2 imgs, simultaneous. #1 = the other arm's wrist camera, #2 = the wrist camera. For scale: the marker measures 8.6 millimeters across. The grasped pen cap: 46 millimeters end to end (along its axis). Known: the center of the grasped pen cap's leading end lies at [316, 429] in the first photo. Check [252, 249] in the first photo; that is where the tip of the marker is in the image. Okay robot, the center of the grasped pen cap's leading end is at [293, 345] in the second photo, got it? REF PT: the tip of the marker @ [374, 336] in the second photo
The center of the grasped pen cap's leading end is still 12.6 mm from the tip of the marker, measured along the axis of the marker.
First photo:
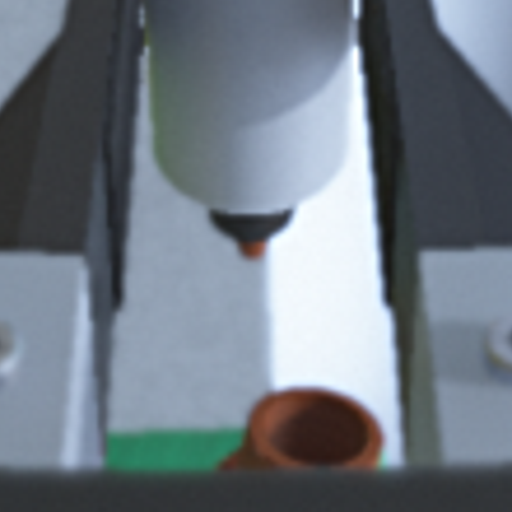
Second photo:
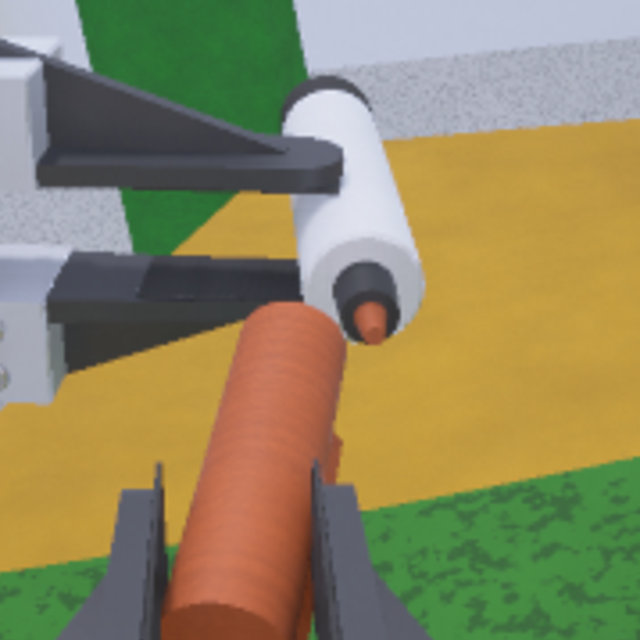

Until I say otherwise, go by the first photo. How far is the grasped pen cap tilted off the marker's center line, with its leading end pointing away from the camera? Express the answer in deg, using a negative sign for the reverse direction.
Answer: 11
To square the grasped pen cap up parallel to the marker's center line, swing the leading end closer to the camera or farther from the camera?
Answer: Closer
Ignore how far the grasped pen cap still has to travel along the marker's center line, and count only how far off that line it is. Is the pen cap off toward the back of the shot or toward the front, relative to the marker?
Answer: Toward the front
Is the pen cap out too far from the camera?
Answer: No
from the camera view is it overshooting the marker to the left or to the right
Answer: to the right
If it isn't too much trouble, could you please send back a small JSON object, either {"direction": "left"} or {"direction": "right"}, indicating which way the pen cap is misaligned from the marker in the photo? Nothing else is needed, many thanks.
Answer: {"direction": "right"}
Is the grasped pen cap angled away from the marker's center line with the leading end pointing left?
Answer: No
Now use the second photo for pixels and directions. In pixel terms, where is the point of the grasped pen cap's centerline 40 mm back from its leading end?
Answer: [233, 599]
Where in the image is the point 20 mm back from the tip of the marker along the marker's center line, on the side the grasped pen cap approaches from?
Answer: [392, 418]
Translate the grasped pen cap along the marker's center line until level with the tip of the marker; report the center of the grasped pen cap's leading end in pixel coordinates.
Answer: [288, 297]
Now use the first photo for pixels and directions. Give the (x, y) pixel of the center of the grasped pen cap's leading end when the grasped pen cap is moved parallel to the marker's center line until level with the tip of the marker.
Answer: [320, 345]
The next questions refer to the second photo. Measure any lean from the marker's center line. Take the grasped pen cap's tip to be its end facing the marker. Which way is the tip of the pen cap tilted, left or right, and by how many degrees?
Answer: Right, 12 degrees
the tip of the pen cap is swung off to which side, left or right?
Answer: right
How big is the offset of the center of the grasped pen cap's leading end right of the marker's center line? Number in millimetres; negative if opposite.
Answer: -10
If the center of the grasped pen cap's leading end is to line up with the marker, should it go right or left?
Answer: Right
